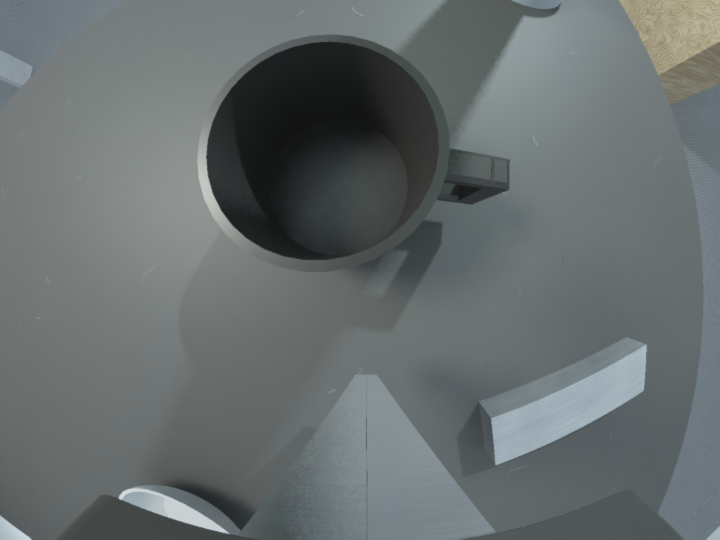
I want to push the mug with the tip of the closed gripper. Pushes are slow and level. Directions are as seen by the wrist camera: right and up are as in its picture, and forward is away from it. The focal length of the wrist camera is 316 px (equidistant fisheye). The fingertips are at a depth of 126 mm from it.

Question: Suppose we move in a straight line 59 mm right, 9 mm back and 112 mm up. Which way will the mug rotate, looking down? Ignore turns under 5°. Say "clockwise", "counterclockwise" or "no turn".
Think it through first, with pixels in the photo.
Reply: The push goes from (366, 388) to (502, 125).
In the photo, it goes mostly up.
The center of mass is at (344, 173). Projected to the push's height, it's at (341, 162).
The push's line passes right of the center of mass.
Pushing up, right of the center of mass, turns it counterclockwise.
Answer: counterclockwise

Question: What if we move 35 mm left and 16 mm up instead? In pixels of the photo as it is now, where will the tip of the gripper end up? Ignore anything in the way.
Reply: (280, 349)

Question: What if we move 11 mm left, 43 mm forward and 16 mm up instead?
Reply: (345, 331)

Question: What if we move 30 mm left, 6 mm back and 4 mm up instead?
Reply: (292, 384)

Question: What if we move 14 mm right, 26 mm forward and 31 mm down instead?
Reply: (392, 422)

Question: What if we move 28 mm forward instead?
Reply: (365, 368)

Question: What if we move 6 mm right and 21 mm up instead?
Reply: (381, 340)

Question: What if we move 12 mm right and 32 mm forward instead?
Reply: (388, 365)

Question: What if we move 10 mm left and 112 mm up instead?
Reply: (341, 124)
